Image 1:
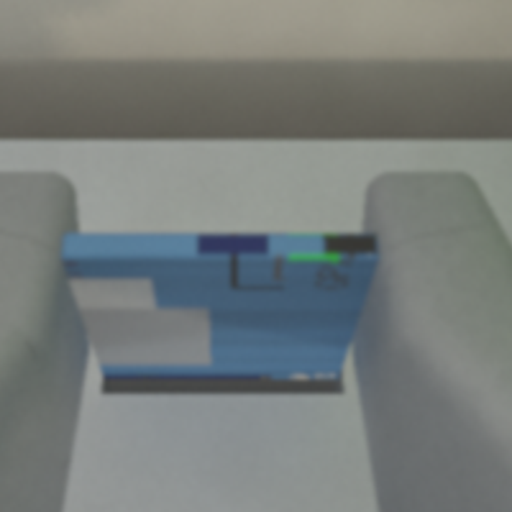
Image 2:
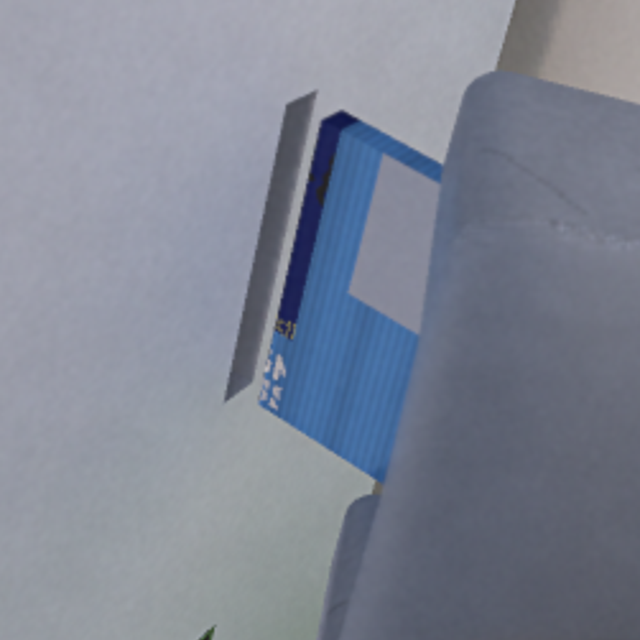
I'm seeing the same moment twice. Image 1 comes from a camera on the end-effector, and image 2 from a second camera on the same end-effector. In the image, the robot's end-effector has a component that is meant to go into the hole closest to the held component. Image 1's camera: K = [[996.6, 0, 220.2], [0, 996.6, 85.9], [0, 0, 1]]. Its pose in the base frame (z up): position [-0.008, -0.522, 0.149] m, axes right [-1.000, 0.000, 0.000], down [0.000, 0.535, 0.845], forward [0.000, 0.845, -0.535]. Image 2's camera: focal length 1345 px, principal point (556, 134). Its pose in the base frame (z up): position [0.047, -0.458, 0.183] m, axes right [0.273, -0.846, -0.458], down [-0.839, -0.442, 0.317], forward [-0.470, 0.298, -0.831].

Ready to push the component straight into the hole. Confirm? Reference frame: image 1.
Yes. It's lined up and straight, so slide it straight in.
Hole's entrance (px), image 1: (222, 379)
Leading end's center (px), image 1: (221, 369)
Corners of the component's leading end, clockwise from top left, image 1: (105, 359), (337, 358), (338, 379), (103, 379)
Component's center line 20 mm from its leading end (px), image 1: (220, 300)
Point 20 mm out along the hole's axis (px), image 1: (223, 313)
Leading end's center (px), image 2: (295, 263)
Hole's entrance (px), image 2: (268, 254)
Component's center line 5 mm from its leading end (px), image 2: (354, 298)
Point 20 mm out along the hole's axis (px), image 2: (514, 401)
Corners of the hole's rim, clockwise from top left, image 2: (286, 104), (317, 89), (252, 382), (223, 404)
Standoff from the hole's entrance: 2.0 mm
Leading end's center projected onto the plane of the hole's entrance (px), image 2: (272, 249)
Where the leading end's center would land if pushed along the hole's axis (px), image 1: (221, 374)
